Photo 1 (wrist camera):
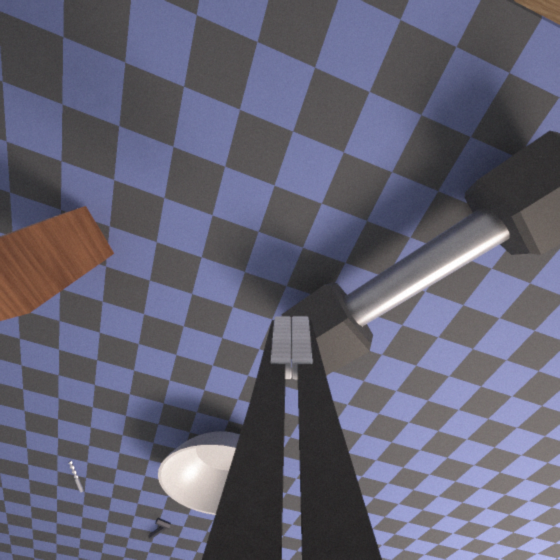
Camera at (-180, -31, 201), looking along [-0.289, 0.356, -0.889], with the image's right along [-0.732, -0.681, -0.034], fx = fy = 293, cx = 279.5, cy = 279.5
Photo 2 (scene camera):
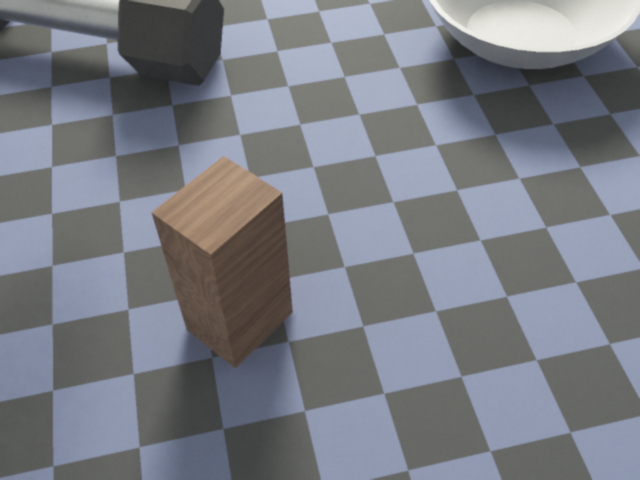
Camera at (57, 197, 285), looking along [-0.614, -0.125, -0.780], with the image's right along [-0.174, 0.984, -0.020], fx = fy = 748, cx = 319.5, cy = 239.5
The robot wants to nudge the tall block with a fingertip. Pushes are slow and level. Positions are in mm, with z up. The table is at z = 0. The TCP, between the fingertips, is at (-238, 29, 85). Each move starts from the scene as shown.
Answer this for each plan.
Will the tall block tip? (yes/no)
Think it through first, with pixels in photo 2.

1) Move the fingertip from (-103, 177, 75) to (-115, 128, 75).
Center of mass: (229, 267)
Path: (355, 257) to (229, 216)
The push is 75 mm up, and the edge of the base is 16 mm past the center of mass.
Tipping takes table friction over about 0.2, and most tables have more.
Answer: yes

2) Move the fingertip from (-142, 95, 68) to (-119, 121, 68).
Center of mass: (229, 267)
Path: (168, 167) to (215, 217)
The push is 68 mm up, and the edge of the base is 16 mm past the center of mass.
Tipping takes table friction over about 0.2, and most tables have more.
Answer: yes

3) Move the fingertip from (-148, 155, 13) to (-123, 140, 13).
Center of mass: (229, 267)
Path: (319, 256) to (276, 297)
The push is 13 mm up, and the edge of the base is 20 mm past the center of mass.
Tipping takes table friction over about 1.5, and most tables have less.
Answer: no
